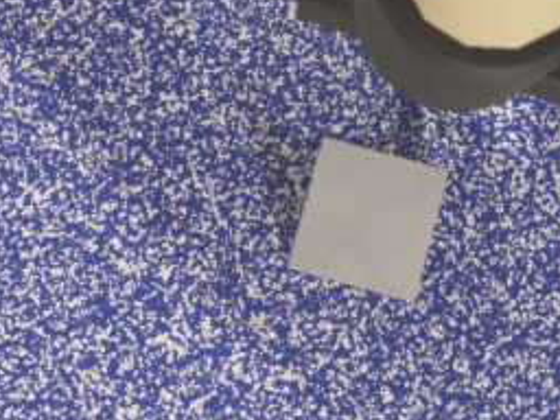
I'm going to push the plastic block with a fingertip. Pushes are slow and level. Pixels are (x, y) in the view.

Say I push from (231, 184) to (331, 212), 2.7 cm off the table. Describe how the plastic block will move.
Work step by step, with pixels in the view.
In the view, it goes mostly right.
The center of mass is at (364, 221).
The push's line passes through the center of mass.
Pushing right, through the center of mass, slides it with almost no turn.
Answer: It slides along with almost no turn.
